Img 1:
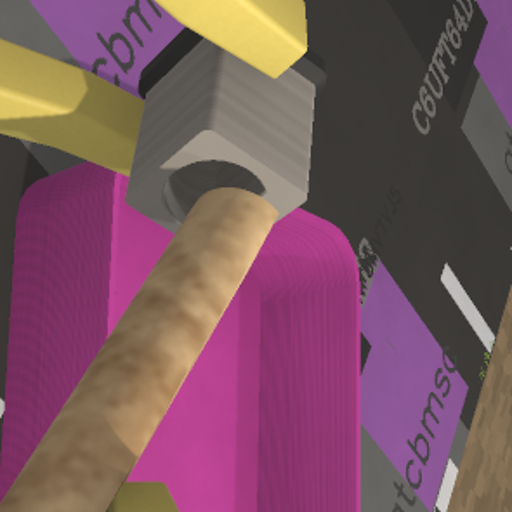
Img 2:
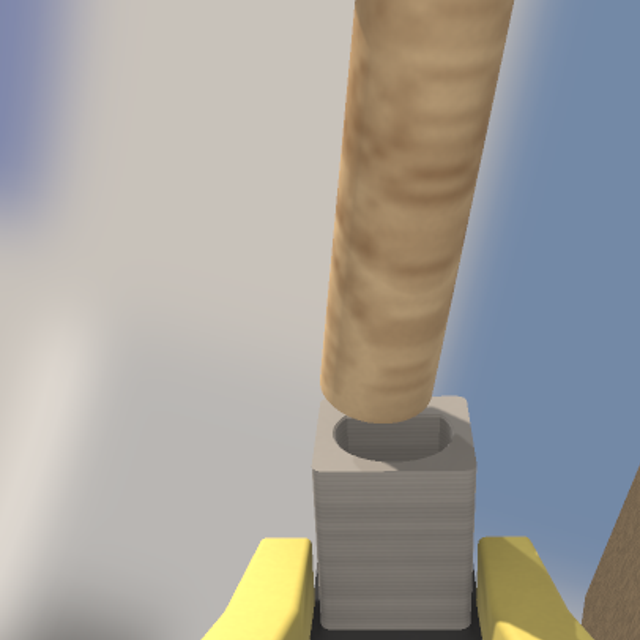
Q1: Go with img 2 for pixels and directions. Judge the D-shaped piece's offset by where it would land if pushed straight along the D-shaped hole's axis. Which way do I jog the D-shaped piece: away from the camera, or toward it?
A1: toward

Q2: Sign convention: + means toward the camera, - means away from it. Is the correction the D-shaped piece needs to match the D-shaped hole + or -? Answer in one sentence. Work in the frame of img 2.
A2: The correction is +.

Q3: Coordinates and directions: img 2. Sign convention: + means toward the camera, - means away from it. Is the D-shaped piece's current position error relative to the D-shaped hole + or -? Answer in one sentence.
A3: The error is -.

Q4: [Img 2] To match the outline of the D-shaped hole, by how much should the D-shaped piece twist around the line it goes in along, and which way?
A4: Clockwise, 24.1°.

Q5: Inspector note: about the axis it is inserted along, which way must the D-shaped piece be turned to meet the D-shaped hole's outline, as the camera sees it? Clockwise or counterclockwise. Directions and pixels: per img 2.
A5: clockwise

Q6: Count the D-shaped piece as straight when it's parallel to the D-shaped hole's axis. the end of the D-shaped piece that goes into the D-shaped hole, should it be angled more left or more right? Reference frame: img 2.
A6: right

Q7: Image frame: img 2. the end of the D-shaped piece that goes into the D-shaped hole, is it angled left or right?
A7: left

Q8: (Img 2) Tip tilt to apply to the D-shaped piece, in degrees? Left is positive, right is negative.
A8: -7.4°

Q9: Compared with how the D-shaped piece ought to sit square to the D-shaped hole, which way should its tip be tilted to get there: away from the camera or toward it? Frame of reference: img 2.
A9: Toward it

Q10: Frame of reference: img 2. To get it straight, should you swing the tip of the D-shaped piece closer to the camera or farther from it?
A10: closer

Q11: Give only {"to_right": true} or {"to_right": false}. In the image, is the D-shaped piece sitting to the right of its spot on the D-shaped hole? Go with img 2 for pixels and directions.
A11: {"to_right": false}

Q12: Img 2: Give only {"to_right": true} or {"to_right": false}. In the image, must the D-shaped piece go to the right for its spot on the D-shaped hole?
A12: {"to_right": true}

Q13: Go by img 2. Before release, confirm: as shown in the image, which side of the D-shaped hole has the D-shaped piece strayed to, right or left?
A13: Left
